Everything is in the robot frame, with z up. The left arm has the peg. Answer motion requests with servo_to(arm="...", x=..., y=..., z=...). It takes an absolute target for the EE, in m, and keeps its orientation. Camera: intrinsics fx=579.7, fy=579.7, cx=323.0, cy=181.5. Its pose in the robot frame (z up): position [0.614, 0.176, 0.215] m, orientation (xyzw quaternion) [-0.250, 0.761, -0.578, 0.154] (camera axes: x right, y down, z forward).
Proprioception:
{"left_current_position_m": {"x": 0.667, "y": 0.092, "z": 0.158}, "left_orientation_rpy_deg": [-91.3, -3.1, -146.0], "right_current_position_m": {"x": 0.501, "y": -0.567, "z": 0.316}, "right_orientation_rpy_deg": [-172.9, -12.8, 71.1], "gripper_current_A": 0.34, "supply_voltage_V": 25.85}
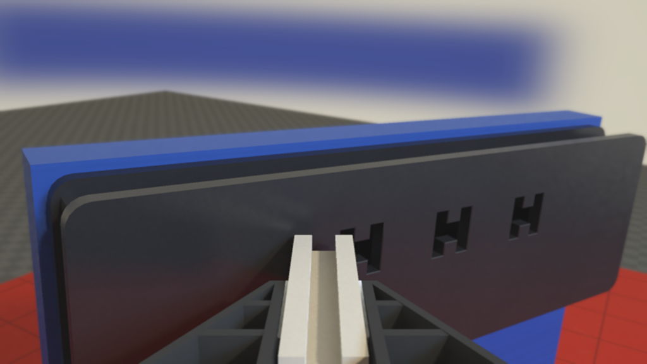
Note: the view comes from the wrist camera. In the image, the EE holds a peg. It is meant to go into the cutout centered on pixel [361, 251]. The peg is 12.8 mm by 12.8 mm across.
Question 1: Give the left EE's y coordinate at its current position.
0.092 m
